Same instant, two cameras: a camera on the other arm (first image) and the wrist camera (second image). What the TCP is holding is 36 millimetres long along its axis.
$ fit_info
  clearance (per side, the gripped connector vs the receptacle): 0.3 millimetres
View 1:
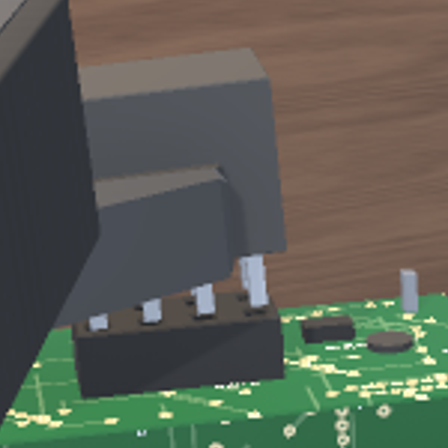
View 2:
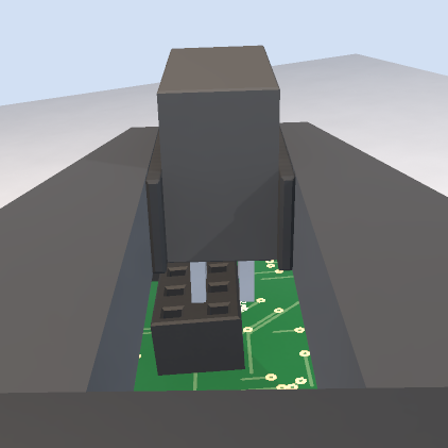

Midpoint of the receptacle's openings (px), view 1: [174, 311]
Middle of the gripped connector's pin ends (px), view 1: [176, 304]
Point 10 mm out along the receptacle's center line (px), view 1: [170, 248]
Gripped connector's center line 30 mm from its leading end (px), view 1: [152, 115]
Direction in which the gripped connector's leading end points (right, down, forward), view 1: [0.05, 0.91, 0.42]
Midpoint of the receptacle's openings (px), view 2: [197, 278]
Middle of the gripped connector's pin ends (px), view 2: [222, 264]
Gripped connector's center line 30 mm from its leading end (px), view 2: [218, 102]
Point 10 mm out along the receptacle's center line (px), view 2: [191, 229]
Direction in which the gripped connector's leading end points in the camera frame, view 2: [0.04, 0.89, 0.45]
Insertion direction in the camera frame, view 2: [0.11, 0.91, 0.40]
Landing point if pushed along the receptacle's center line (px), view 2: [223, 277]
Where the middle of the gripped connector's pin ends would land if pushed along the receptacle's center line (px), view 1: [177, 320]
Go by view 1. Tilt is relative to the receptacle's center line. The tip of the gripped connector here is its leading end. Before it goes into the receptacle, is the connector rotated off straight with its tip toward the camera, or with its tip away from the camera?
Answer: It's rotated with its tip away from the camera.
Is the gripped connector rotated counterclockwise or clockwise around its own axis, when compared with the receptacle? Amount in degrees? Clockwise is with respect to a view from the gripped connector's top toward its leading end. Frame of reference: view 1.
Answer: 0°
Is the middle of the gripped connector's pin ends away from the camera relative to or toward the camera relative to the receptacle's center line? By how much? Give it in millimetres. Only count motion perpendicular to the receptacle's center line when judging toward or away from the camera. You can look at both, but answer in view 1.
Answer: Toward, 5 mm
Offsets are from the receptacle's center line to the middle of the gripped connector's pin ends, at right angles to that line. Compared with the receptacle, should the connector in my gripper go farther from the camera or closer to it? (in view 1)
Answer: It should go farther from the camera.
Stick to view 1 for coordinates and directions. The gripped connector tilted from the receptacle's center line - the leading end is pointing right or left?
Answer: Right
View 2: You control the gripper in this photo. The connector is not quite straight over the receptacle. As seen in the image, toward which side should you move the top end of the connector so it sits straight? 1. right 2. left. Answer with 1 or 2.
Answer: 2
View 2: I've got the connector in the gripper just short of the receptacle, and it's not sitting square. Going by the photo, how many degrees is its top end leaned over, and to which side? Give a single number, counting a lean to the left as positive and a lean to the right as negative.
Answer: -4°
